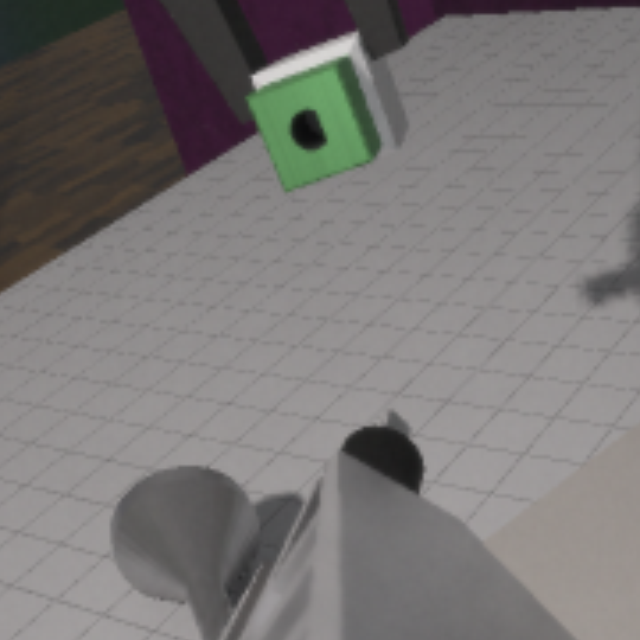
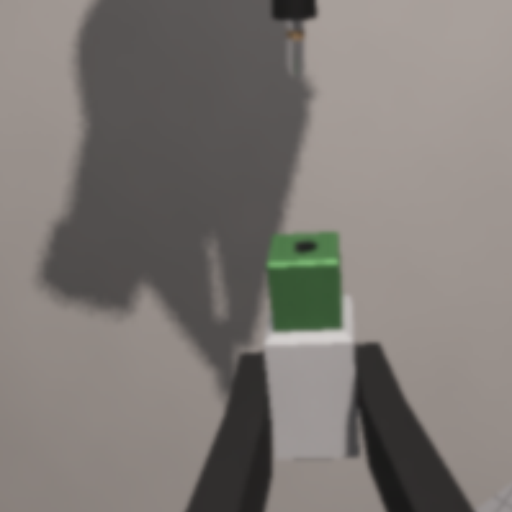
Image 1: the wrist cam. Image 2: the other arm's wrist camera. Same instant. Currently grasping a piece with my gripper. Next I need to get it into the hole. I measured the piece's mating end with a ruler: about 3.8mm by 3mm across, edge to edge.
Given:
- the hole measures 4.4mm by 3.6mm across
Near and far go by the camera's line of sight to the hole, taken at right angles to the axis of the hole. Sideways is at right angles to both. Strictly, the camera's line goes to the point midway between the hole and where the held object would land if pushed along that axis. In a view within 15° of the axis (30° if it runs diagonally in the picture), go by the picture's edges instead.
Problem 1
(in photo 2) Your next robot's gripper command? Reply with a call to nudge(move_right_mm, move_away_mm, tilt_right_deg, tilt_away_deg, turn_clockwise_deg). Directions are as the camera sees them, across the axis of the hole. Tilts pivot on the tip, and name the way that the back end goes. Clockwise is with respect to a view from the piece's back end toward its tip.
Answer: nudge(-1.1, -30.6, -3, 0, 27)
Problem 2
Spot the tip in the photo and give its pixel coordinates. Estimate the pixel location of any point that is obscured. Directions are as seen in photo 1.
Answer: (396, 420)
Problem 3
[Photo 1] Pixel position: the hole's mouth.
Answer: (309, 130)
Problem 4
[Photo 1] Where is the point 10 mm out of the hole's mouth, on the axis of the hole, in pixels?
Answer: (296, 143)
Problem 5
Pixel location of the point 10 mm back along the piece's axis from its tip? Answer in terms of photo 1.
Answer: (384, 457)
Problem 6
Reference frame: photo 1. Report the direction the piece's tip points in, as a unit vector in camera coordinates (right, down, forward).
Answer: [0.05, -0.48, 0.88]
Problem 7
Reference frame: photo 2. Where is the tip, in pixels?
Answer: (296, 77)
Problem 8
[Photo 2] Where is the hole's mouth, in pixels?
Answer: (303, 246)
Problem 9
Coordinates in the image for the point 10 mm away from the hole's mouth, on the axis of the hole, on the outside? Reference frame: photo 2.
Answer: (299, 191)
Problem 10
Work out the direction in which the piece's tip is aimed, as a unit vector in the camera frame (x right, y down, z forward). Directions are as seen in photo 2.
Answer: [0.03, 0.95, 0.32]
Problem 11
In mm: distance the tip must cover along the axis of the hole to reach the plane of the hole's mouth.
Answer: 21.8 mm
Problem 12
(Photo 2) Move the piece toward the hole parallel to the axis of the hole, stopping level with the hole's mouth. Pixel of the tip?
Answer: (304, 180)
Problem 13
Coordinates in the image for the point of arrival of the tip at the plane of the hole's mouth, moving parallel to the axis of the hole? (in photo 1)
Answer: (409, 358)
